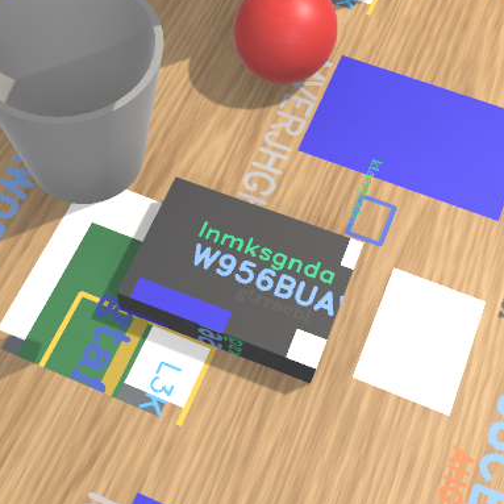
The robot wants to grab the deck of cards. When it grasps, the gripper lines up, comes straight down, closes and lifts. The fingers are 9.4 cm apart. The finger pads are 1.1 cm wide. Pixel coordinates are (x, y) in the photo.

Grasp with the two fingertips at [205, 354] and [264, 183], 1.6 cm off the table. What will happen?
It's held firmly, and lifts cleanly.
